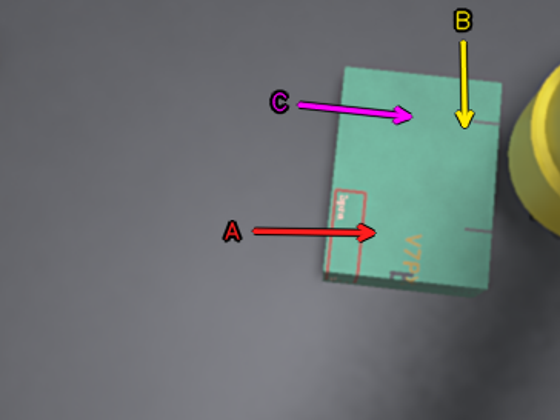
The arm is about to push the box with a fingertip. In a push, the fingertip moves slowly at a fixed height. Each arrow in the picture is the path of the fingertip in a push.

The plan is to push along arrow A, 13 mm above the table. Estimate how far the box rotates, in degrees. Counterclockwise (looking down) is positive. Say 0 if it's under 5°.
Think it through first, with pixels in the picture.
The push goes from (255, 231) to (372, 232).
In the picture, it goes mostly right.
The center of mass is at (410, 184). Projected to the push's height, it's at (408, 188).
The push's line passes below the center of mass.
Pushing right, below the center of mass, turns it counterclockwise.
Answer: 9
